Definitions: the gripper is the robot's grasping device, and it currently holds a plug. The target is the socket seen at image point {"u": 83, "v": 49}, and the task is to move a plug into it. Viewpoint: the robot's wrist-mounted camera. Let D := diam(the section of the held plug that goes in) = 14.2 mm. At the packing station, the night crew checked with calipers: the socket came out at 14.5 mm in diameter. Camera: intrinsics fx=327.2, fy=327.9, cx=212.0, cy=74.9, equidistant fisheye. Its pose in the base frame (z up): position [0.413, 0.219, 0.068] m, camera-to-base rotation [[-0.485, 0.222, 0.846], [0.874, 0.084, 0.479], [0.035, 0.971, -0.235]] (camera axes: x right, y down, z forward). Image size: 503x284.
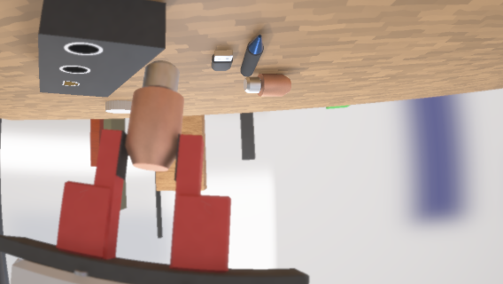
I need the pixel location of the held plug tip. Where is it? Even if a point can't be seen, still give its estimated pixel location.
(162, 66)
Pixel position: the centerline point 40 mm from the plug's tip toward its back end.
(150, 162)
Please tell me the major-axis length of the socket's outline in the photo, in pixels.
32 px
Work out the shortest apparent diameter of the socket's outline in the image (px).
10 px
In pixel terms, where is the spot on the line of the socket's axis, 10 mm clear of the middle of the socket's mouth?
(81, 71)
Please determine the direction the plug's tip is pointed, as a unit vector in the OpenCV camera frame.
[0.05, -0.89, 0.46]
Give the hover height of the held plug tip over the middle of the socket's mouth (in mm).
9.9 mm
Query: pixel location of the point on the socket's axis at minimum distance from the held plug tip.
(81, 70)
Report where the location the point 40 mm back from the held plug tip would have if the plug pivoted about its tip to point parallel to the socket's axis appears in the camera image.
(164, 165)
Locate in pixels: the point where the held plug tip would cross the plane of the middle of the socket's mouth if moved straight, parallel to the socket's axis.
(163, 43)
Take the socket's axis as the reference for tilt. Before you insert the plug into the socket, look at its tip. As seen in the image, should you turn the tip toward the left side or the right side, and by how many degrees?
The left side, 9 degrees
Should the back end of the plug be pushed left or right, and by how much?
Right, 9°
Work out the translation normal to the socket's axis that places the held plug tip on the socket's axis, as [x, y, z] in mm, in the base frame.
[19.2, -31.0, 0.0]
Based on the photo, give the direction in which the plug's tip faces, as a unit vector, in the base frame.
[0.16, 0.19, -0.97]
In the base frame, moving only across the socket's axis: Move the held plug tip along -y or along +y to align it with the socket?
-y
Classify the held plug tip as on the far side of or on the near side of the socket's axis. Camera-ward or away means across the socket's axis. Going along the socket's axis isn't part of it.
Near side
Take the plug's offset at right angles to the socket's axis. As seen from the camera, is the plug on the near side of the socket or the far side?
near
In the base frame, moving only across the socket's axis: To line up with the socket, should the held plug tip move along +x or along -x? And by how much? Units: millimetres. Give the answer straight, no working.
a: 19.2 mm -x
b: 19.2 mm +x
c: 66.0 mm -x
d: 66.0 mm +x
b
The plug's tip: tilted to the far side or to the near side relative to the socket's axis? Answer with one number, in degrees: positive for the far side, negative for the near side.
12
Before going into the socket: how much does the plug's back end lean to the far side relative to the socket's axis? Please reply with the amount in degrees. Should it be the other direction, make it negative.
-12
